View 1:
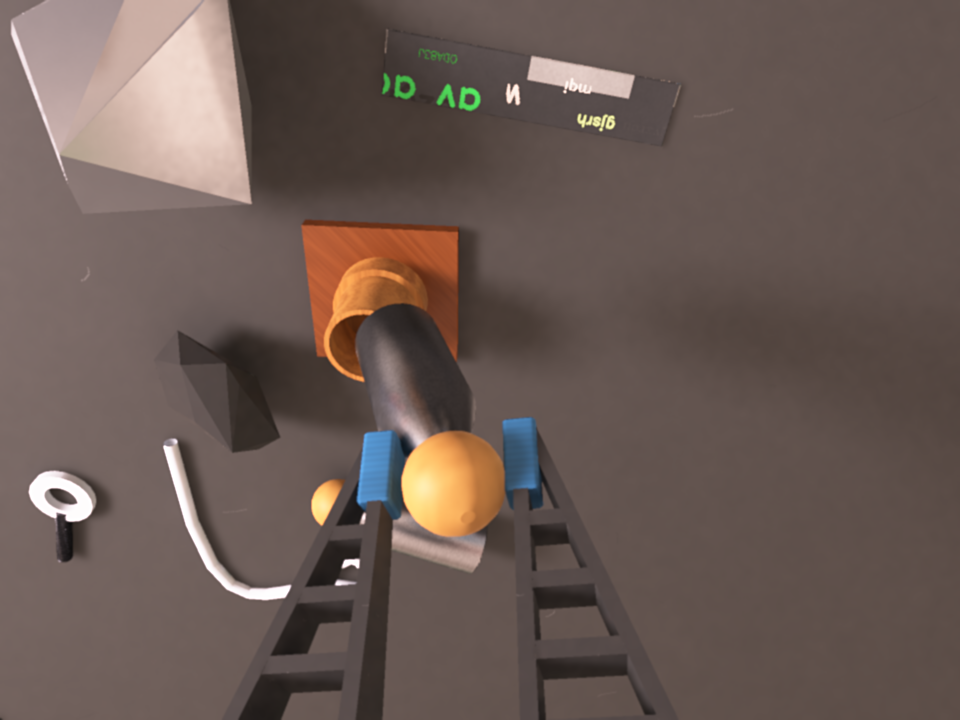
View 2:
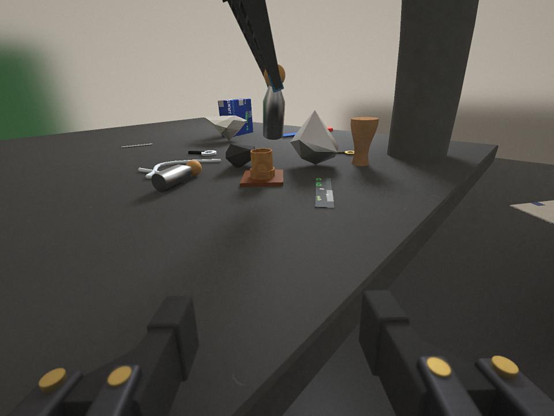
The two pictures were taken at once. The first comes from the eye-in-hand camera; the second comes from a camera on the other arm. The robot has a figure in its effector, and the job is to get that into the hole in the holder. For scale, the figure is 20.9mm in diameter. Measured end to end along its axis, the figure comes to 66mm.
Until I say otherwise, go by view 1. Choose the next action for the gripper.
Swing the figure's back end 17° to the left and 10° further from the camera, pivoting on its leading end. Shift the figure 7 mm to the left and 17 mm further from the camera. Then slide it straight in.
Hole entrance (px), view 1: (366, 347)
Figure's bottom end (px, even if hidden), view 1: (397, 341)
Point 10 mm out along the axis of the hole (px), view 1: (359, 367)
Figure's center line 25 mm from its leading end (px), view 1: (418, 392)
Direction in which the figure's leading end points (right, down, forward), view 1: [-0.29, -0.47, 0.83]
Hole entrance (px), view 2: (261, 150)
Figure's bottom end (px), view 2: (273, 135)
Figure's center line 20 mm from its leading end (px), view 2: (273, 116)
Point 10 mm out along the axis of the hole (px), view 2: (260, 141)
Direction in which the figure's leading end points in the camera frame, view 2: [-0.04, 0.72, 0.69]
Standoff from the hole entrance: 18 mm
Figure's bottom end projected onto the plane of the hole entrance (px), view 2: (273, 152)
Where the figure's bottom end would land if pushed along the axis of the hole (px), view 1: (407, 305)
